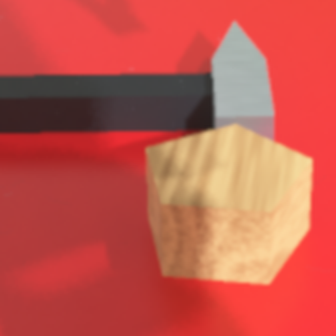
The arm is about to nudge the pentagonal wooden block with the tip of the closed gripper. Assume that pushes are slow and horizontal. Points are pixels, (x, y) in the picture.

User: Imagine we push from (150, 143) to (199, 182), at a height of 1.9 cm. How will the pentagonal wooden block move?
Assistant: It slides along with almost no turn.
